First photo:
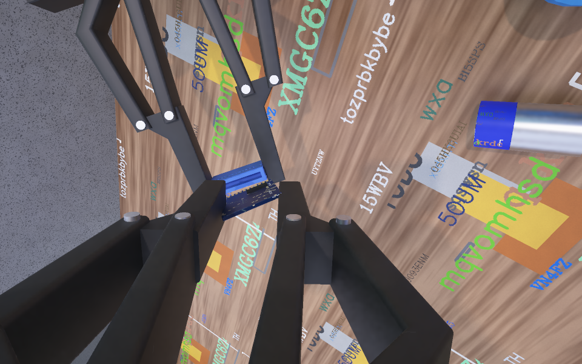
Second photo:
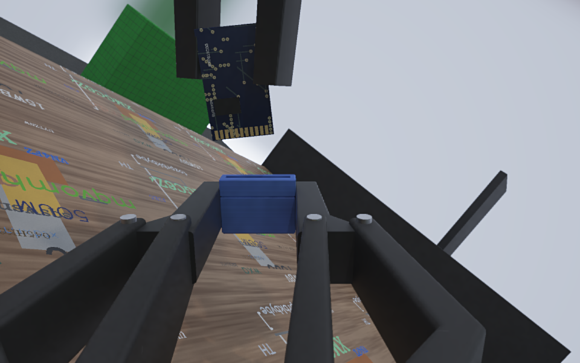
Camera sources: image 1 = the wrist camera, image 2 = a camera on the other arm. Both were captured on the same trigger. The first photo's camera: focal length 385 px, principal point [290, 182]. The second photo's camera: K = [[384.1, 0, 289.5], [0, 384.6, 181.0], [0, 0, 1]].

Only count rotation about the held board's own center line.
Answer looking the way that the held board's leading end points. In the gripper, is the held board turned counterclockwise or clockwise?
Counterclockwise
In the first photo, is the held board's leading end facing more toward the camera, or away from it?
Away
